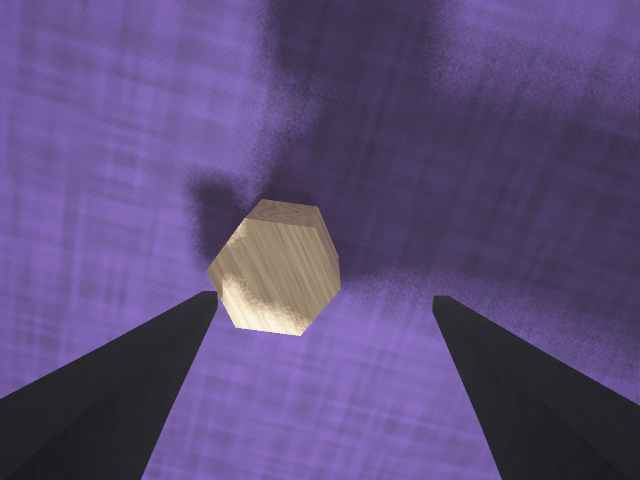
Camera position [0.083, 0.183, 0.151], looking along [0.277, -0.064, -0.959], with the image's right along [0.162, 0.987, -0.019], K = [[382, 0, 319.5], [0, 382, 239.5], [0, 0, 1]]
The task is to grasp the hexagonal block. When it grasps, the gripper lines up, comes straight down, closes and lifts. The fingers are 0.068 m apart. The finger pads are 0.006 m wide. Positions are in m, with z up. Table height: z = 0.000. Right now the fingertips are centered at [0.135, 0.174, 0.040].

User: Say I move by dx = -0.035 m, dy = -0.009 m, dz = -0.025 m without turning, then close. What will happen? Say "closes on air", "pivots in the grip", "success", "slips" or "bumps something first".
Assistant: closes on air

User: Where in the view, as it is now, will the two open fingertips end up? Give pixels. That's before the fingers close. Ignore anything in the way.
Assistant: [189, 183] and [380, 186]

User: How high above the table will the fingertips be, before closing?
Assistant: 0.015 m

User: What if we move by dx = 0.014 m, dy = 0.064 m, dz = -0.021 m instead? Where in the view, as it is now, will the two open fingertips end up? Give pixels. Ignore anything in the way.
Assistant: [411, 283] and [598, 287]

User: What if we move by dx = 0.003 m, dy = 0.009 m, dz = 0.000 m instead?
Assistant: [247, 302] and [462, 306]

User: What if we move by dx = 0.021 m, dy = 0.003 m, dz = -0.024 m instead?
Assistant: [254, 320] and [428, 323]
